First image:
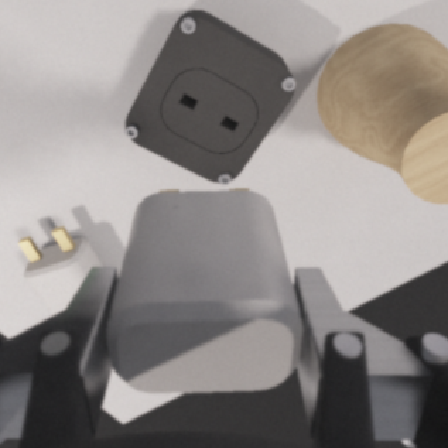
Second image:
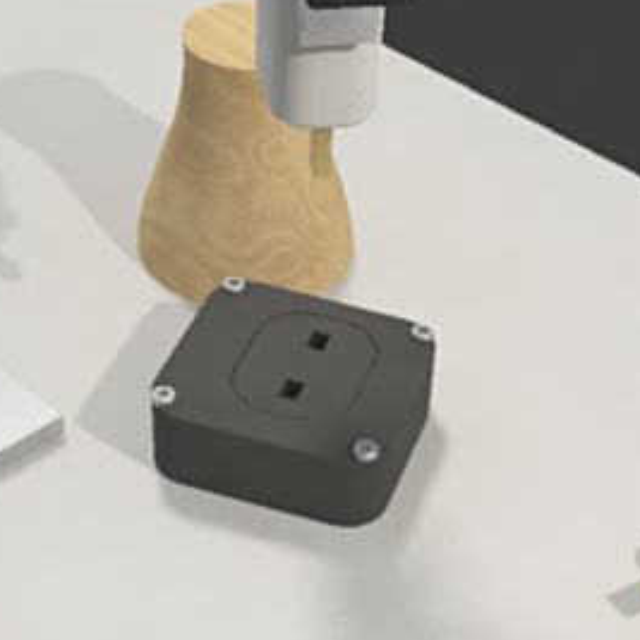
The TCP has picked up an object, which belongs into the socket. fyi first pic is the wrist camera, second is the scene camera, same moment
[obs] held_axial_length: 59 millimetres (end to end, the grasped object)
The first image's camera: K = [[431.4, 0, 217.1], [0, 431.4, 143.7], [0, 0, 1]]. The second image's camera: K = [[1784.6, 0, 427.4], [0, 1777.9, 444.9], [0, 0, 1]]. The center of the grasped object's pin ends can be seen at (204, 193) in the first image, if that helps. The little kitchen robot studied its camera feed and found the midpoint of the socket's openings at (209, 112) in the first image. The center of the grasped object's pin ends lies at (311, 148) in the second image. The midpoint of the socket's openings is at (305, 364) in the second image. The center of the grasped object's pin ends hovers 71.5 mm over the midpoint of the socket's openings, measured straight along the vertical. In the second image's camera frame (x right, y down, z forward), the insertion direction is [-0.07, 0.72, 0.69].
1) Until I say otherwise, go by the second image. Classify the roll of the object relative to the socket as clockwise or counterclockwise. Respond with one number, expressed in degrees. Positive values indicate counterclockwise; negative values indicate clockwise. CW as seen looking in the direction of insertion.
30
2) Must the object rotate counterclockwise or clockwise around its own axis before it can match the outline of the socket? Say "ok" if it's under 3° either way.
Clockwise
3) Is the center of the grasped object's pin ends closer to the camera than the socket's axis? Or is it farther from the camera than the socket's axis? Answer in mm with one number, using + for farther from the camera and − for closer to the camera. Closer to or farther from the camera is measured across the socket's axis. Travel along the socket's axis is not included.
0.0
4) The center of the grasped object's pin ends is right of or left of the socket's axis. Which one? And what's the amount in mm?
Left, 0.4 mm
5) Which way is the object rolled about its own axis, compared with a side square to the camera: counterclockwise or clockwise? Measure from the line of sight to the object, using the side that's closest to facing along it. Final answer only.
Counterclockwise
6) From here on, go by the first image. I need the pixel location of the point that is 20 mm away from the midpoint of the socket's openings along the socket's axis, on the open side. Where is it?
(208, 130)
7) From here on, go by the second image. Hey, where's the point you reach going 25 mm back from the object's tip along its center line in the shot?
(315, 58)
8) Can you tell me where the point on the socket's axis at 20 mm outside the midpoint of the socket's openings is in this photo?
(307, 308)
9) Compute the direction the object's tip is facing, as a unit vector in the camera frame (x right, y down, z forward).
[-0.09, 0.75, 0.65]
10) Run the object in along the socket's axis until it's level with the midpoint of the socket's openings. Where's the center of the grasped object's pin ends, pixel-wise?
(303, 364)
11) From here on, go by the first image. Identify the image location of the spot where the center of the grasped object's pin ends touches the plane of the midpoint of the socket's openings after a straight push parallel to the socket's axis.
(209, 112)
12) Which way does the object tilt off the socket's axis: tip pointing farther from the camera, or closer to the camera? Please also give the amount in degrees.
Closer, 1°
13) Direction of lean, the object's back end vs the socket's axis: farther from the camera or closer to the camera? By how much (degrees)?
Farther, 1°
